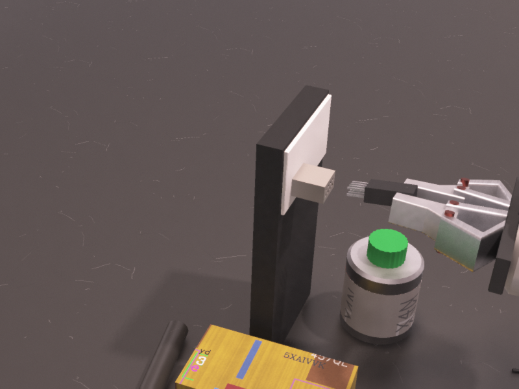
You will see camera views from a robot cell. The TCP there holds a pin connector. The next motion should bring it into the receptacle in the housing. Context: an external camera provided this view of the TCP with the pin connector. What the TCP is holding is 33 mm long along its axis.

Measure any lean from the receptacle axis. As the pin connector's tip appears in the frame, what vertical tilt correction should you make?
Tip tilted up
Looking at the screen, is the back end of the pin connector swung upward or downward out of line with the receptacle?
upward
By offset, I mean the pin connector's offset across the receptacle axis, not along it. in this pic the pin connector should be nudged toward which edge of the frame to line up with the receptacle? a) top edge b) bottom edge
b
